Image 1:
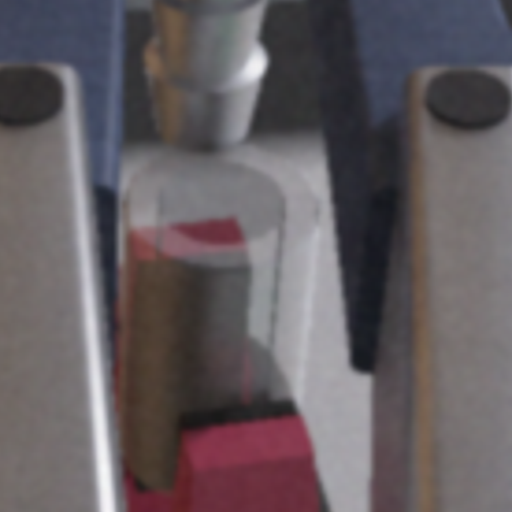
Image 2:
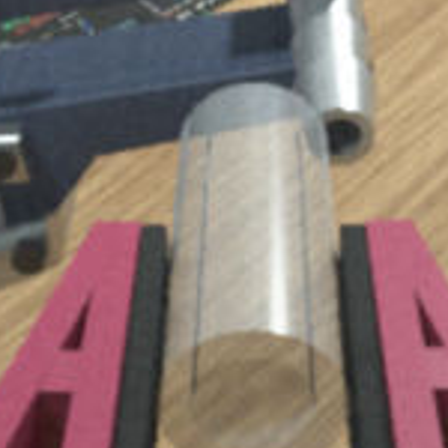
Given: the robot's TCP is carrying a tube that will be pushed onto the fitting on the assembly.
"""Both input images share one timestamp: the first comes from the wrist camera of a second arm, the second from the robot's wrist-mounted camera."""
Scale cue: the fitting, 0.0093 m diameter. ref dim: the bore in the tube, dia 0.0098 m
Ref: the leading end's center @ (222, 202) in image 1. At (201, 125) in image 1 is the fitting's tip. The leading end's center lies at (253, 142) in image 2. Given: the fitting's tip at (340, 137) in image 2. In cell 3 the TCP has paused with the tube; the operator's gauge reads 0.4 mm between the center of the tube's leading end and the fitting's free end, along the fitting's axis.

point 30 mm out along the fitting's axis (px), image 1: (188, 382)
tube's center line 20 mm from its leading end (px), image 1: (211, 381)
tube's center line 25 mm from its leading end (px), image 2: (253, 379)
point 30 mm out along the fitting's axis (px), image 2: (372, 435)
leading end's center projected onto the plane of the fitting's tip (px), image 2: (253, 139)
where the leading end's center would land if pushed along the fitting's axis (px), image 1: (222, 198)
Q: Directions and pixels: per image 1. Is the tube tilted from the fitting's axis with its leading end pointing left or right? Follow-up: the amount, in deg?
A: 0.0 deg
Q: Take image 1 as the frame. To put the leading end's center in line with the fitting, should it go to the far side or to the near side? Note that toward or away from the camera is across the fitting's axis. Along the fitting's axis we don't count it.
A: far side
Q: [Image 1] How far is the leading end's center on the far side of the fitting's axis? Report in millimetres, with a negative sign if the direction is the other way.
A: -8.8
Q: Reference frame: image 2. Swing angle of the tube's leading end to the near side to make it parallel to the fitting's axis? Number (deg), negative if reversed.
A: 0.0
